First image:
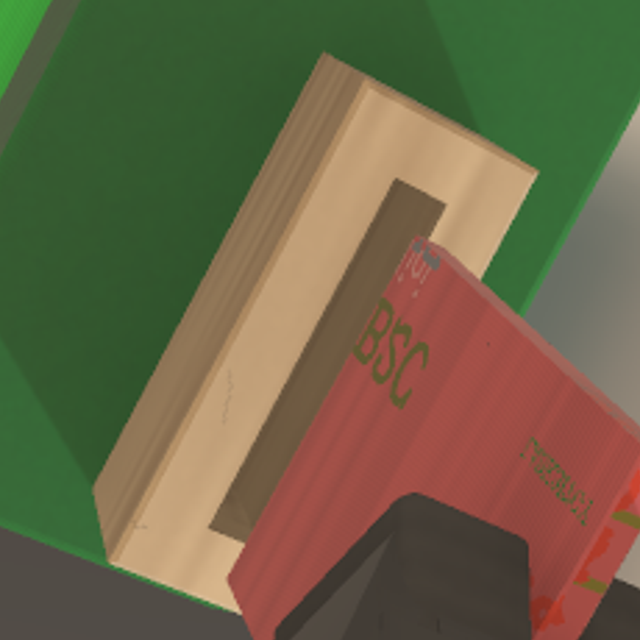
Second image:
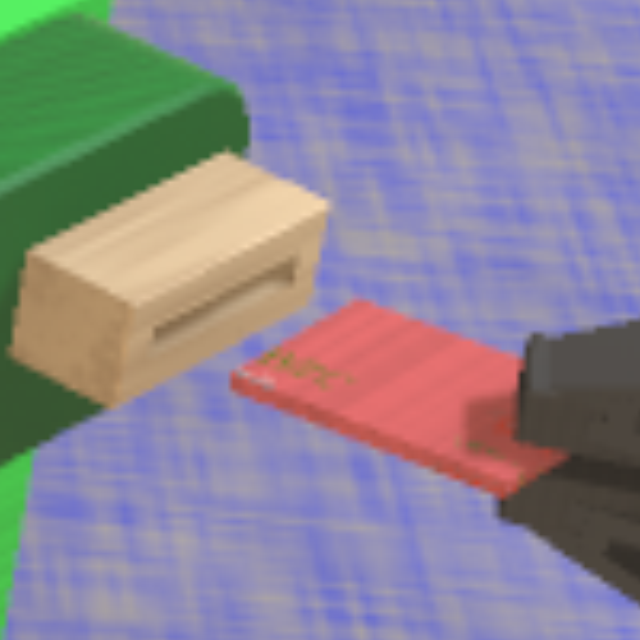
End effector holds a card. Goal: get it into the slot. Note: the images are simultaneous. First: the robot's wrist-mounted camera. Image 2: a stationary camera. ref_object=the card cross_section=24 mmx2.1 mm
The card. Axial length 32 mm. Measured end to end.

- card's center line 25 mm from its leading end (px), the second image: (506, 424)
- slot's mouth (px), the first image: (327, 366)
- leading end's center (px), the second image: (293, 343)
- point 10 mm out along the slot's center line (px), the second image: (303, 345)
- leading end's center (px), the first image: (333, 413)
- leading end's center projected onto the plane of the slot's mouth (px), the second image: (228, 310)
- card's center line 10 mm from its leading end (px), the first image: (382, 482)
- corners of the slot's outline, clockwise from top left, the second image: (154, 328), (299, 252), (293, 283), (148, 360)
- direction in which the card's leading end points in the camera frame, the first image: [-0.36, -0.30, 0.88]
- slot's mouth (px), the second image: (224, 305)
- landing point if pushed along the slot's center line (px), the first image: (308, 373)
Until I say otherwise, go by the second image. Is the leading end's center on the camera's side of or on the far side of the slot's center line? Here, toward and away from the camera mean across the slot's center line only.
far side
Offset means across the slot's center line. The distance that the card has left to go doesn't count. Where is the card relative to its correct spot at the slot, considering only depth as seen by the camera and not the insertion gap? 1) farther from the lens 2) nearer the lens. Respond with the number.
1
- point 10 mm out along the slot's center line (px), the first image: (361, 415)
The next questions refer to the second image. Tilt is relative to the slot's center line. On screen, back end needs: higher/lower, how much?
Lower, 5°
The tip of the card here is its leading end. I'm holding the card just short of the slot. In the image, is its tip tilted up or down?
Down
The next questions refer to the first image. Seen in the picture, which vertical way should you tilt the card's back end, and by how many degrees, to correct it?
Up, 4°
